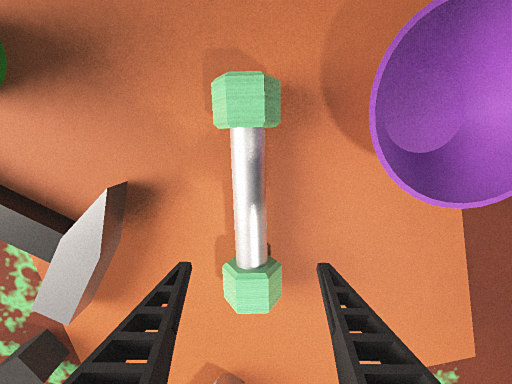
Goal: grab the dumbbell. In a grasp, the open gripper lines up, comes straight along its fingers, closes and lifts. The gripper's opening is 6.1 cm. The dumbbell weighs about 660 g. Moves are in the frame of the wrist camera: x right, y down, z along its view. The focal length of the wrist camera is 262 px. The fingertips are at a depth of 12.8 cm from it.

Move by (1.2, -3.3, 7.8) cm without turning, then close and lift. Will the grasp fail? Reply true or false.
false

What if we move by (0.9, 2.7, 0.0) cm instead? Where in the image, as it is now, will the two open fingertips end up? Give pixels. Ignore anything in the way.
(210, 320) and (335, 321)

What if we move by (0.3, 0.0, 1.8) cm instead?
(204, 255) and (313, 256)

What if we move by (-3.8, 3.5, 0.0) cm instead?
(114, 335) and (239, 336)

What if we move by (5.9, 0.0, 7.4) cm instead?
(291, 238) and (370, 238)

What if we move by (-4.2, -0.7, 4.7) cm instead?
(146, 234) and (238, 235)

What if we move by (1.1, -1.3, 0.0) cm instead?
(214, 237) and (339, 238)

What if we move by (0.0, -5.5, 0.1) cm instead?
(192, 152) and (316, 154)
